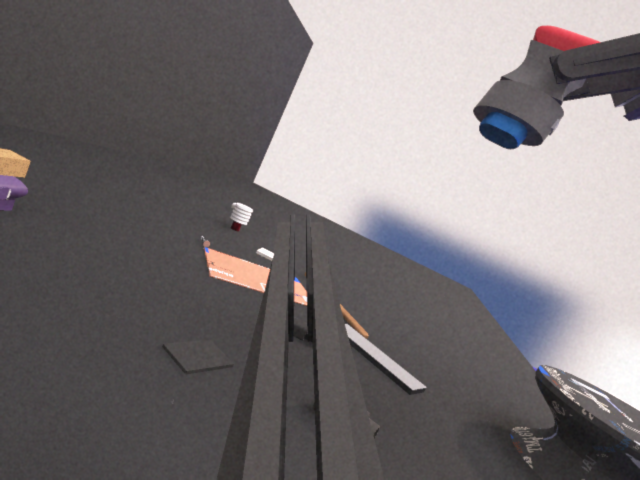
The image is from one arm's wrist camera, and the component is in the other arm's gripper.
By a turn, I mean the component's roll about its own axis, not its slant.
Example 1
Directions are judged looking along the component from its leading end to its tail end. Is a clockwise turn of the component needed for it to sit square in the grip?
Yes

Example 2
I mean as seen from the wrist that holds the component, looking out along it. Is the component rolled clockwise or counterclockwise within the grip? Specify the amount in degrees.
Clockwise, 23.1°

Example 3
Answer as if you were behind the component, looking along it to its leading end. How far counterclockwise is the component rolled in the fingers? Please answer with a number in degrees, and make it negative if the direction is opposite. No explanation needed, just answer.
-23.1

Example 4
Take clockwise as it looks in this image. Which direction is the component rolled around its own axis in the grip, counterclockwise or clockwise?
Counterclockwise
